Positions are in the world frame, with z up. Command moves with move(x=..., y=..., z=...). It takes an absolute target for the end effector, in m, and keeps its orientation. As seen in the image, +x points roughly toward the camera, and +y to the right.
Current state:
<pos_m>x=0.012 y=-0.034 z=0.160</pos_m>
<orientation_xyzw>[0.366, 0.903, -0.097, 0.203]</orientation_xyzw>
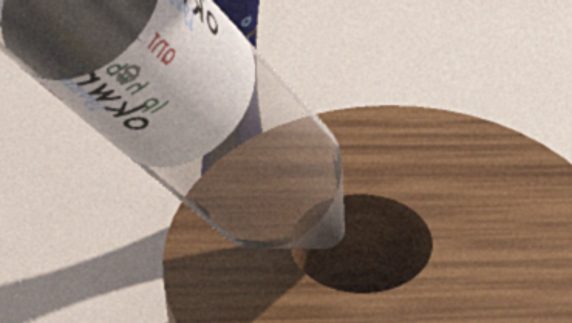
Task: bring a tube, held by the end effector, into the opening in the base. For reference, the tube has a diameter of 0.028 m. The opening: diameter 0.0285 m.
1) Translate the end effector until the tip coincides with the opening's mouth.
move(x=0.012, y=-0.027, z=0.158)
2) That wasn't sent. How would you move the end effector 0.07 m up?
move(x=0.012, y=-0.034, z=0.230)
